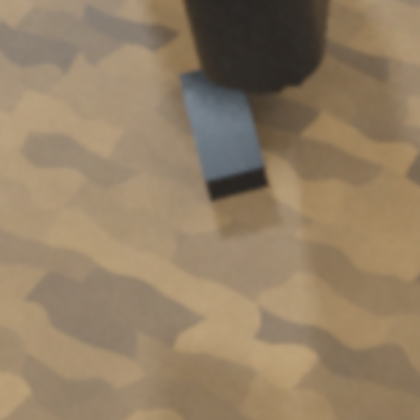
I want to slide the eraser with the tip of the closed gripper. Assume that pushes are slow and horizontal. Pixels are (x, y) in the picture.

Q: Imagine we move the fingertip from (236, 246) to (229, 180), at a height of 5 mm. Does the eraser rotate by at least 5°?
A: No.
